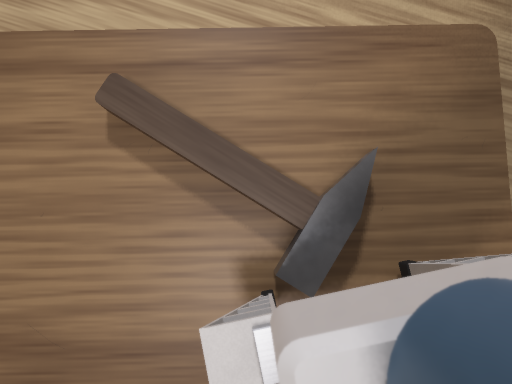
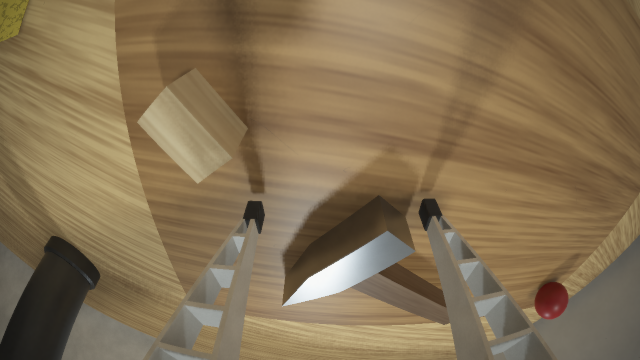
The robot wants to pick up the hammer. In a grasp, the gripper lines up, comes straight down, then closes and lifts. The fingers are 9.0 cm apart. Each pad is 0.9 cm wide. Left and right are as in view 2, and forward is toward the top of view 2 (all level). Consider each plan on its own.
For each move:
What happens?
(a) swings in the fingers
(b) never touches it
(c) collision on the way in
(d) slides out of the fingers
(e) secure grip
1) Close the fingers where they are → d
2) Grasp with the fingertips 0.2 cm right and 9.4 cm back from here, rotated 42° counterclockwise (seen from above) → c
